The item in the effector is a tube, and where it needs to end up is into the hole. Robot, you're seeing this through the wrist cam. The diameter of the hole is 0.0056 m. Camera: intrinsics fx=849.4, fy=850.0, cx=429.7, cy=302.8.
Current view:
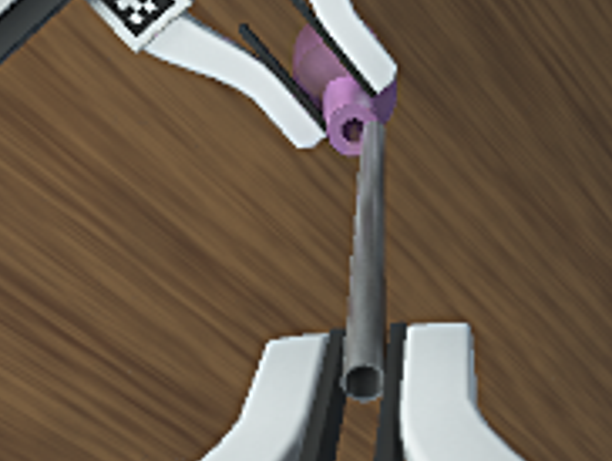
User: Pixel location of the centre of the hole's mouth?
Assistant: (353, 130)
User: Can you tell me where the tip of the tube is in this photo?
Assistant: (373, 131)
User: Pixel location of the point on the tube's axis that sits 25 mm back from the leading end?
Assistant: (372, 165)
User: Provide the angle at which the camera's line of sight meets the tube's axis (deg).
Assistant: 15
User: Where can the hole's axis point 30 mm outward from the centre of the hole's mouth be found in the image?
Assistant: (362, 170)
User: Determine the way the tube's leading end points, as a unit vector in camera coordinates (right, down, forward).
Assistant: [-0.05, -0.45, 0.89]
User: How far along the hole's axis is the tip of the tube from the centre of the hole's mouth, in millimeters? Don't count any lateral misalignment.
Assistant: Hard to tell from nearly end-on: roughly 0 to 20 mm. A side view would help.
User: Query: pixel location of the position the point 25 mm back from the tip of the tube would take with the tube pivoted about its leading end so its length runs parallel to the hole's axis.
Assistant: (383, 164)
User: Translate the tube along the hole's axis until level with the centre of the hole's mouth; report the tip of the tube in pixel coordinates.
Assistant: (372, 128)
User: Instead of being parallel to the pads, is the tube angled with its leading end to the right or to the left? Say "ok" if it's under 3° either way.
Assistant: Left
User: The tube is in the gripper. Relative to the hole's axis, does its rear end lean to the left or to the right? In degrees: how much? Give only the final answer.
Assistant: 5° left
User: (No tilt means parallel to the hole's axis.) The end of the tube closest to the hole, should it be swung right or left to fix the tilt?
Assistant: It should be swung left.
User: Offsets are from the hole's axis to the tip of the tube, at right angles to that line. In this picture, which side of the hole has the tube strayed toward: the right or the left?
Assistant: It has strayed toward the right.
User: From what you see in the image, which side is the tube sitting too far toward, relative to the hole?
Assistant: The right
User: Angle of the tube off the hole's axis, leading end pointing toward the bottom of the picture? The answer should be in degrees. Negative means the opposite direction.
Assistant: 0
